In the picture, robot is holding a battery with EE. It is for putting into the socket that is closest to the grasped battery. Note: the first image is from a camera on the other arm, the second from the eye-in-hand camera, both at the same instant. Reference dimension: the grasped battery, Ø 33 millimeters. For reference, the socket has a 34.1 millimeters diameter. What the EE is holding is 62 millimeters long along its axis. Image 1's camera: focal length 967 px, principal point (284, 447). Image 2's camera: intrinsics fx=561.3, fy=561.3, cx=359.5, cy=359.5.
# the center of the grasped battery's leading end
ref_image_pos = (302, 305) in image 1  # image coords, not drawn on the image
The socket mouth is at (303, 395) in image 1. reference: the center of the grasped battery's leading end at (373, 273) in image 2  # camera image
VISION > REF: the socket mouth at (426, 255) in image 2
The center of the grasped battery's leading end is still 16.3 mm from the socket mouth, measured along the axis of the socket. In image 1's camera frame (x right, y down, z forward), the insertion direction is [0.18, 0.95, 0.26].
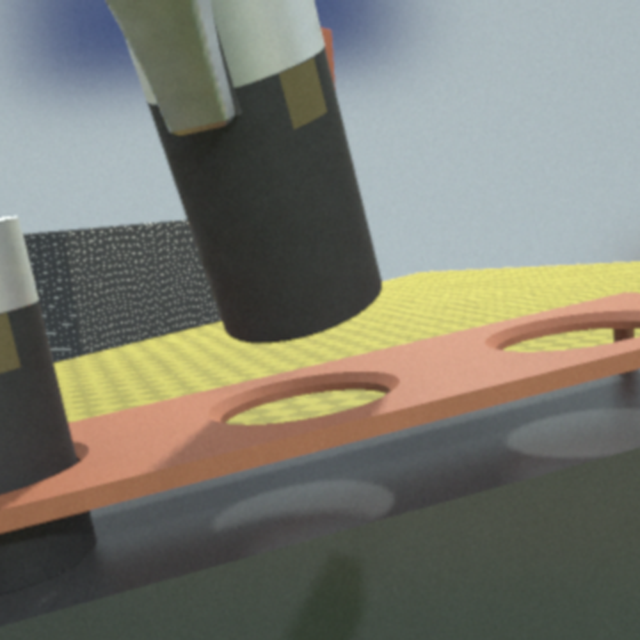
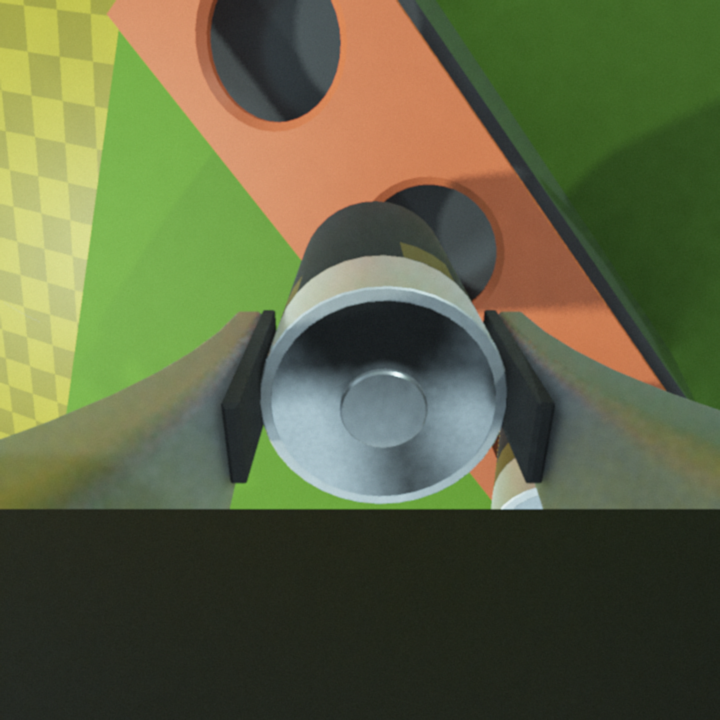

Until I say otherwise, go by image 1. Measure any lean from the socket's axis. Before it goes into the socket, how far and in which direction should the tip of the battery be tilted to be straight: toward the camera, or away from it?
15° toward the camera

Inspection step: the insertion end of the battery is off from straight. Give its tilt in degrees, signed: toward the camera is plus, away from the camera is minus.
-15°

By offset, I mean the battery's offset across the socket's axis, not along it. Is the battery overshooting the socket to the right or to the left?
right

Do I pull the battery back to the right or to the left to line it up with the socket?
left

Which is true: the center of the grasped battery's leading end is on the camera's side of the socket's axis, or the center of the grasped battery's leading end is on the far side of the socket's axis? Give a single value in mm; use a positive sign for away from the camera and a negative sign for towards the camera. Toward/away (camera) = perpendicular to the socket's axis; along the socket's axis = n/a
9.1

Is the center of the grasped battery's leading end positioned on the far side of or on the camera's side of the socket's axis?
Far side
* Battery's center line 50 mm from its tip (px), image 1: (228, 49)
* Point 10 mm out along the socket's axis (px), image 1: (294, 346)
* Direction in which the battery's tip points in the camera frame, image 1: [0.27, 0.83, 0.49]
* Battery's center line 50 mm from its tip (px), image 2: (380, 369)
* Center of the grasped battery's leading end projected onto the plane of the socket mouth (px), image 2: (389, 256)
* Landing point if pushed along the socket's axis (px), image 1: (316, 384)
